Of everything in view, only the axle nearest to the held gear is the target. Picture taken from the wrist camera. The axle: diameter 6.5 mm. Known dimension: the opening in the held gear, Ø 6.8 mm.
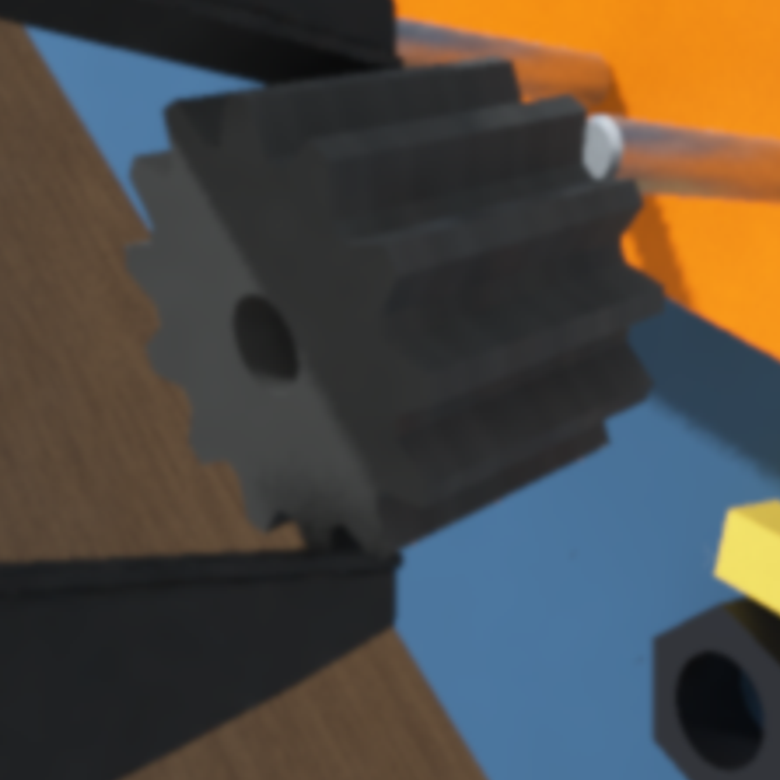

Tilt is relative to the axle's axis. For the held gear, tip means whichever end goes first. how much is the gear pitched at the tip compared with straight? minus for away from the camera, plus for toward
-6.8°
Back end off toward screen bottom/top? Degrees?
Toward screen bottom, 13.0°
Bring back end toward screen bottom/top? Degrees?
Toward screen top, 13.0°
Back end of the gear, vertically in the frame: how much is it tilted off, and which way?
13.0°, down
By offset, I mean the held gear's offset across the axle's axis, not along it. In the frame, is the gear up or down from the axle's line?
It's down from the line in the frame.
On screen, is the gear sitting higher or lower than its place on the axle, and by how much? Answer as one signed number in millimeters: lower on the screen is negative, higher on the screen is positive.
-10.0 mm
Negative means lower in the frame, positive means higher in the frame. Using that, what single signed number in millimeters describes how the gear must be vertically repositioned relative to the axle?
+10.0 mm
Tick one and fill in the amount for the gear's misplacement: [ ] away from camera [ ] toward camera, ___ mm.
Toward camera, 7.6 mm
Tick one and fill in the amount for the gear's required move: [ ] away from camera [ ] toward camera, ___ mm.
Away from camera, 7.6 mm
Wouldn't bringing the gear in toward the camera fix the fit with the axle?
No
